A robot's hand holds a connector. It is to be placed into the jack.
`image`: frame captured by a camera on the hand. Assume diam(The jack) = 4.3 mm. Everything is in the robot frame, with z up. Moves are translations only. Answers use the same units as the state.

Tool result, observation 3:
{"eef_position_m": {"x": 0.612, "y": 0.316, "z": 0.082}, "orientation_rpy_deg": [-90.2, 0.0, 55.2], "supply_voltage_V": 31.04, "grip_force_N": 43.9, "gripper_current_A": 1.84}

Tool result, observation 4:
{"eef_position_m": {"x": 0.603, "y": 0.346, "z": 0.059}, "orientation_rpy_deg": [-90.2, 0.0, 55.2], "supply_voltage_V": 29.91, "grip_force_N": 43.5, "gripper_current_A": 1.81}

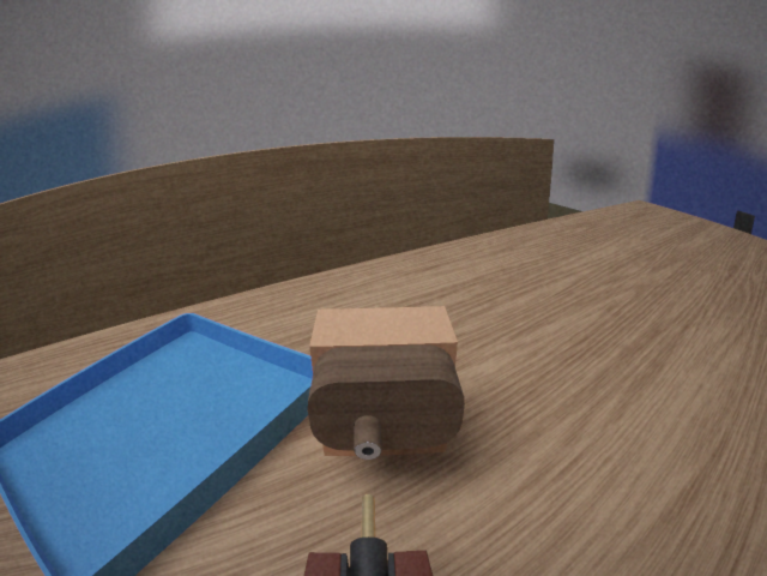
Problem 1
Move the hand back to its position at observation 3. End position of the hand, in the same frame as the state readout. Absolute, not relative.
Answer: {"x": 0.612, "y": 0.316, "z": 0.082}

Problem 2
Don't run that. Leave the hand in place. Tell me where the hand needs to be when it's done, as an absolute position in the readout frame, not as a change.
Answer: {"x": 0.603, "y": 0.346, "z": 0.059}
